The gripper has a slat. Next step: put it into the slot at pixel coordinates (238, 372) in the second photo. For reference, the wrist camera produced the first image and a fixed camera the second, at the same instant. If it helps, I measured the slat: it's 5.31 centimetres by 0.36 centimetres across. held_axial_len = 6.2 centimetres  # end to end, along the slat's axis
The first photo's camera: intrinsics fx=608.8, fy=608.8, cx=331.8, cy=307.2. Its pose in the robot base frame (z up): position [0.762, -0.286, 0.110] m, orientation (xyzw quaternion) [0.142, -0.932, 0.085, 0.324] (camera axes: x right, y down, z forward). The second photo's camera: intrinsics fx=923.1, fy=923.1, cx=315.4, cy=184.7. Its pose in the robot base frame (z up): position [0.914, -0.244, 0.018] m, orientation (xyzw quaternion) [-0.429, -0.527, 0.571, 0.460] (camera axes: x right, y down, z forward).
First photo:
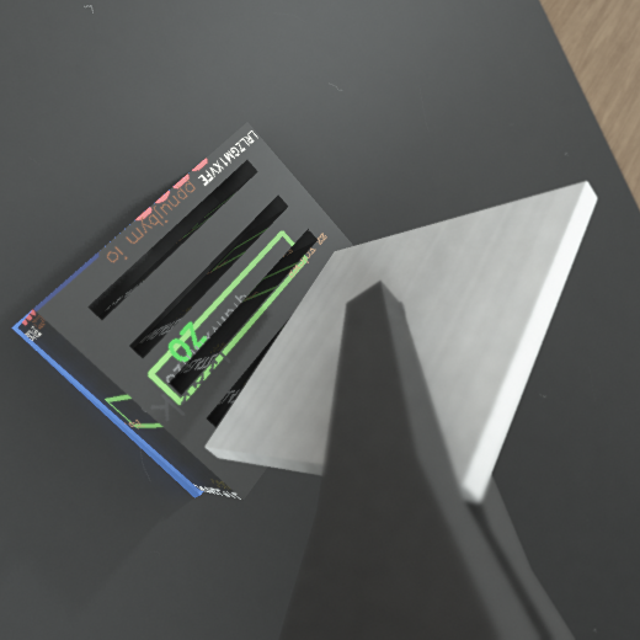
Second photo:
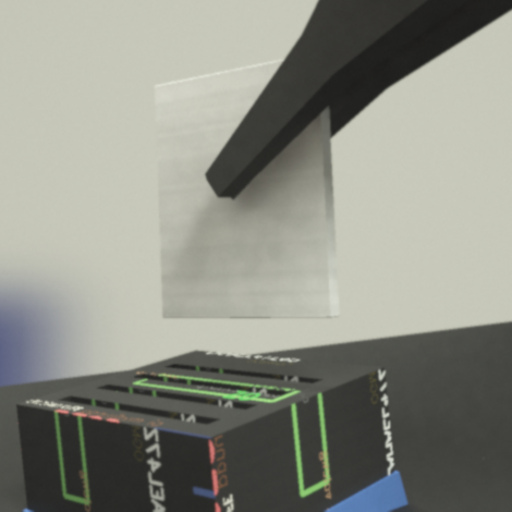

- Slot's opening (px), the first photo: (282, 338)
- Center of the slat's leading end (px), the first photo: (281, 345)
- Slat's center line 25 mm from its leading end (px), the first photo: (359, 336)
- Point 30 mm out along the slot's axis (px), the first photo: (353, 319)
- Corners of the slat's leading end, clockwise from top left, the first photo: (333, 251), (343, 262), (217, 457), (204, 446)
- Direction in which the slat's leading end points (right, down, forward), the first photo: [-0.63, 0.11, 0.77]
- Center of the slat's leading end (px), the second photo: (245, 317)
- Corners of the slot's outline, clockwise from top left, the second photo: (163, 367), (174, 363), (323, 379), (312, 383)
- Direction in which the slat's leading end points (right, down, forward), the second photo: [0.05, 1.00, -0.08]
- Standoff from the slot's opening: 15.4 mm
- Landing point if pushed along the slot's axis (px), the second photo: (251, 379)
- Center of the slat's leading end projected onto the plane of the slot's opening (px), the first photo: (249, 352)
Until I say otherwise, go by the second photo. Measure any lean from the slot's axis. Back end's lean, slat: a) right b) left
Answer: a
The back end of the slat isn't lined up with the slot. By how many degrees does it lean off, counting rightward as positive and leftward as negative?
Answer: +3°
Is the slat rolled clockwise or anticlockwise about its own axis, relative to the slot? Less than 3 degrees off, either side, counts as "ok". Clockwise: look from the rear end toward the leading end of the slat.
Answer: Anticlockwise
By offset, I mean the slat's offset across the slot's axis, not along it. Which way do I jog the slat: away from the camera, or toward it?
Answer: away
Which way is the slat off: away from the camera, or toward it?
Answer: toward
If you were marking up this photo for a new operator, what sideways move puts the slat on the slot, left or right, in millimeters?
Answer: Left, 3.2 mm
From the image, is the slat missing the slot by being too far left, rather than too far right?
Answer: No
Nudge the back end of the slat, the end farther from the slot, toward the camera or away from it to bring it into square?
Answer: Toward the camera
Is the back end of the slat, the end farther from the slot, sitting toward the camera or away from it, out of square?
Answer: Away from it
